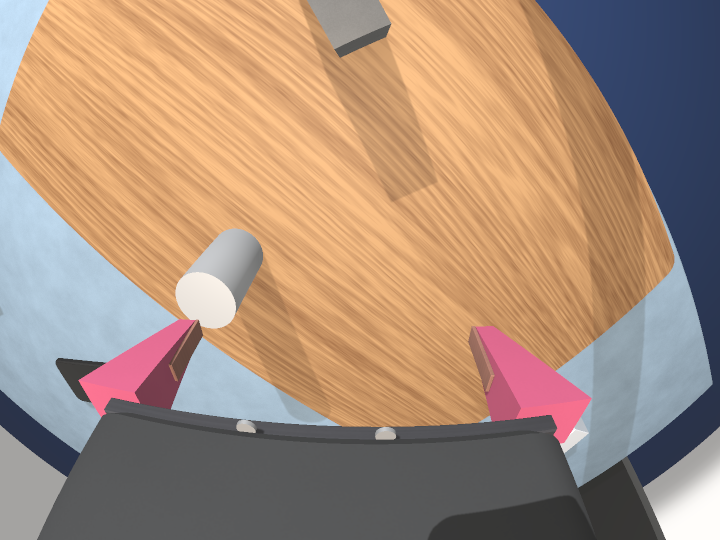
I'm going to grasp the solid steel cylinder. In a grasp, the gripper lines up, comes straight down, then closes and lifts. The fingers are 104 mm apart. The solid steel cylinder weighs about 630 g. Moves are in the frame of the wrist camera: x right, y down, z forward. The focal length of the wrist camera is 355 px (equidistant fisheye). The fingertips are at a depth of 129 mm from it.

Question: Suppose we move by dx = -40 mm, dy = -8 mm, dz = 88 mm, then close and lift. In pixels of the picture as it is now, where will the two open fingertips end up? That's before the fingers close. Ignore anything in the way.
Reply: [203, 292] and [362, 296]

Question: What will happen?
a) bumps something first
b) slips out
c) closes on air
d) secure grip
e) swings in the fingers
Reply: a

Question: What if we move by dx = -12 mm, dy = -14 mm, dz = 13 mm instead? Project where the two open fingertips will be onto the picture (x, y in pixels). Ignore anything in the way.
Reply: [188, 288] and [432, 293]

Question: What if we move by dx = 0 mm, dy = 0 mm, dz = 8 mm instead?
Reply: [209, 324] and [463, 330]

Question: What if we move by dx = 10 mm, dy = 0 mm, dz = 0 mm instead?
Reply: [224, 328] and [494, 332]

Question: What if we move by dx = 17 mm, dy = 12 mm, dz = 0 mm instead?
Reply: [241, 359] and [508, 361]

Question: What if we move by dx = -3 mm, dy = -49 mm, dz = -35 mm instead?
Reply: [148, 185] and [495, 183]

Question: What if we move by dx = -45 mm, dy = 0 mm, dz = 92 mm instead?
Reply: [199, 303] and [354, 308]

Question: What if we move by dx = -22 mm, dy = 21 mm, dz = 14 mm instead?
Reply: [174, 364] and [405, 377]

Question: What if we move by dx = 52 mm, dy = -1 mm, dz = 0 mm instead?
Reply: [330, 327] and [580, 323]
